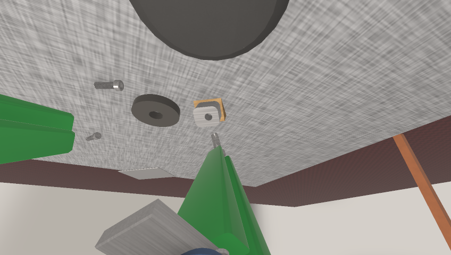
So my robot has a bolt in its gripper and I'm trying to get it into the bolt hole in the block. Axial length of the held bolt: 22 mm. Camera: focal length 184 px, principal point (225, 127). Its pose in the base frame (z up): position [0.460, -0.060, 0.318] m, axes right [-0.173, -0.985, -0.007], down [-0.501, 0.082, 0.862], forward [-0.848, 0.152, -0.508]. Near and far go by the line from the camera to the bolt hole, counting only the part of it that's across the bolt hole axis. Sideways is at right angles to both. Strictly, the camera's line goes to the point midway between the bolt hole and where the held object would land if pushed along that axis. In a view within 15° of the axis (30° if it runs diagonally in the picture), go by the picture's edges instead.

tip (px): (214, 134)
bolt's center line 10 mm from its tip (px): (216, 144)
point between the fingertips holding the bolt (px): (219, 154)
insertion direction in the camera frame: [0.10, -0.44, 0.89]
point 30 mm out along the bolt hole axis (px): (201, 131)
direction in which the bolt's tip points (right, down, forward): [-0.25, -0.76, 0.60]
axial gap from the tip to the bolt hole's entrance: 21.1 mm
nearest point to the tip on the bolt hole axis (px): (203, 126)
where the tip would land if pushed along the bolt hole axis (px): (217, 124)
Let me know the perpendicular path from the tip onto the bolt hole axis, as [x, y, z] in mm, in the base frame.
[6.8, 7.5, -4.5]
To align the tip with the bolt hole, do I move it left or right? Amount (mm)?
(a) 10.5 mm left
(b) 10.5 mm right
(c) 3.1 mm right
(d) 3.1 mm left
a
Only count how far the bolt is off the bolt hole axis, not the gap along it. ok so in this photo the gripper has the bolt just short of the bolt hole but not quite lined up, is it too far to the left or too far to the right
too far to the right
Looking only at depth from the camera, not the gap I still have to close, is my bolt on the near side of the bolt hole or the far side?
It's on the far side.
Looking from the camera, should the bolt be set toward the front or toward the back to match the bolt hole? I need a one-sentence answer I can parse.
It should be set toward the front.
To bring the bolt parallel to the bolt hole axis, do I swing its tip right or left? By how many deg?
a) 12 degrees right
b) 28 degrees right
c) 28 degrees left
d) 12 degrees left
b
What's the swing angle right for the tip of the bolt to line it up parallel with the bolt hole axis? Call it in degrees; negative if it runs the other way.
28
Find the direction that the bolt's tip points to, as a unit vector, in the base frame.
[-0.08, 0.28, -0.96]
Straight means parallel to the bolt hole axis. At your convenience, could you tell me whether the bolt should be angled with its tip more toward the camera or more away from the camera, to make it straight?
Away
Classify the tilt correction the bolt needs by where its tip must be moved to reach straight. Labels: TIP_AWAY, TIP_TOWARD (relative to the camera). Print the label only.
TIP_AWAY
